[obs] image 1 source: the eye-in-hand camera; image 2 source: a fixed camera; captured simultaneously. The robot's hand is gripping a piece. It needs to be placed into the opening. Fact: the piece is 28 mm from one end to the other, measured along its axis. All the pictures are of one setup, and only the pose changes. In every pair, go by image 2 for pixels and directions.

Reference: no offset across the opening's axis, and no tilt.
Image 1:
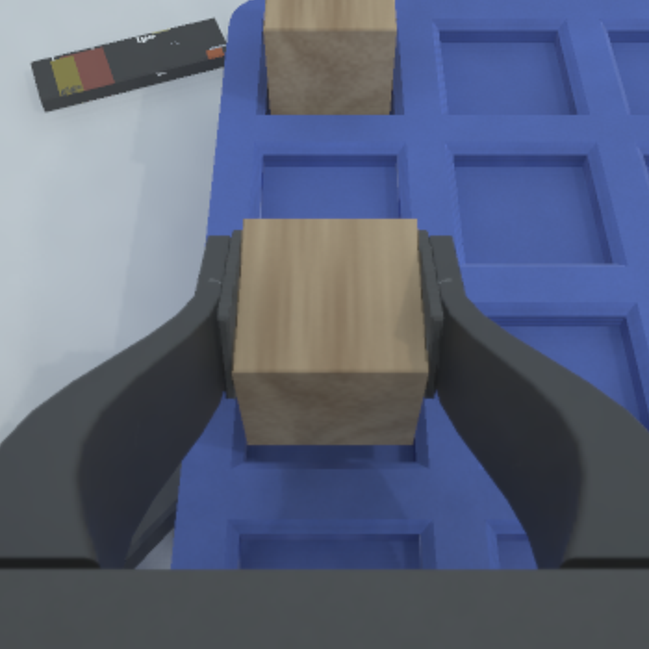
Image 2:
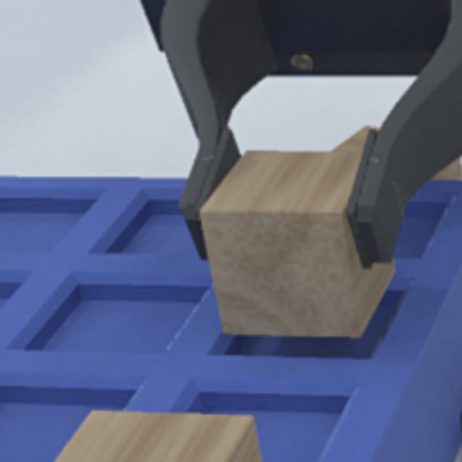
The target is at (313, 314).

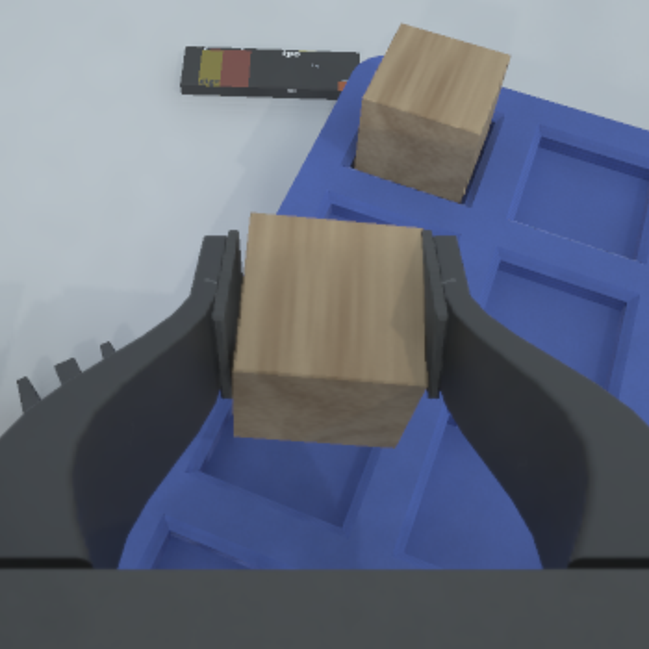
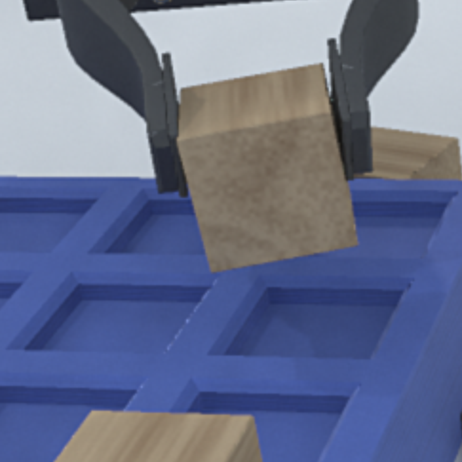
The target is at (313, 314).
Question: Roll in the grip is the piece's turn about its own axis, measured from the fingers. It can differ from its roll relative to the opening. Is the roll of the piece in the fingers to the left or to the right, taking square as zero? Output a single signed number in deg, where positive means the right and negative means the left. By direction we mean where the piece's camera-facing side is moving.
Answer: -2.2

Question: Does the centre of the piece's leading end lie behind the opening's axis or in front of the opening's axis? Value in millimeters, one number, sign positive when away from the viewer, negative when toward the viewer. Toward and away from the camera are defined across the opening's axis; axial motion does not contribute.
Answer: -3

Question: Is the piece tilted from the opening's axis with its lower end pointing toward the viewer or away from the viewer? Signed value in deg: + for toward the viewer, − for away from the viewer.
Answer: 1.5

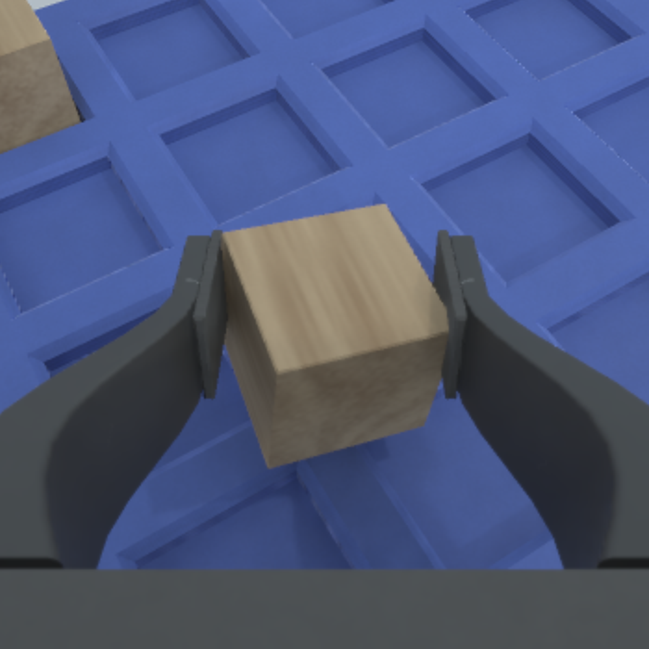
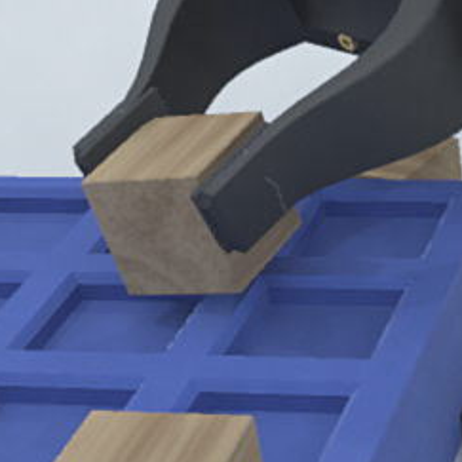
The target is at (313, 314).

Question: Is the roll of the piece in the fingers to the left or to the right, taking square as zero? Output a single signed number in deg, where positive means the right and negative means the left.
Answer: 20.3

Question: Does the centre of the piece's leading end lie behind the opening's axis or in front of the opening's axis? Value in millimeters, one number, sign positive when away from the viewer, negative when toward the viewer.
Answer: 26

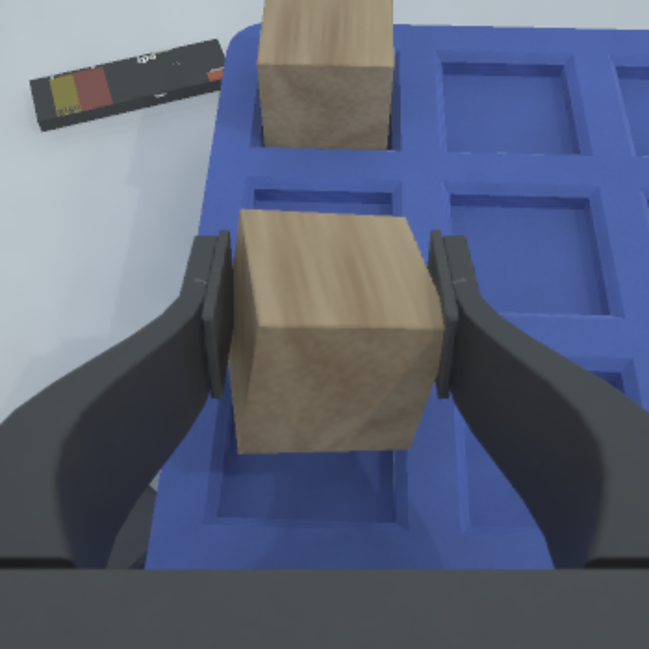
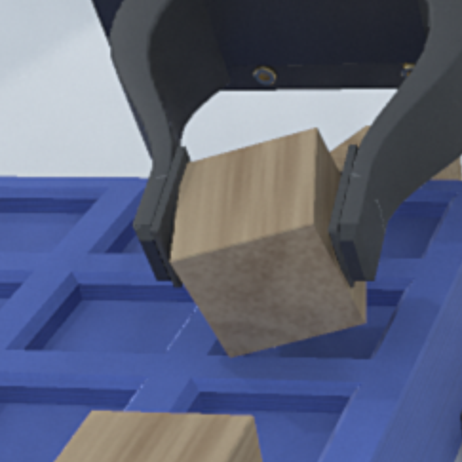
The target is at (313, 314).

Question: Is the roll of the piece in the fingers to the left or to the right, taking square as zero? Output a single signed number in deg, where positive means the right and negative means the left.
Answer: 10.1

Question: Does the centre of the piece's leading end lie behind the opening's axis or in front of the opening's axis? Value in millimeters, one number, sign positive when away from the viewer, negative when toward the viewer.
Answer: -4

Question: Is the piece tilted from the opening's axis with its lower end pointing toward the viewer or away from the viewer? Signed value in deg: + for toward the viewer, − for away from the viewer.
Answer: -13.9
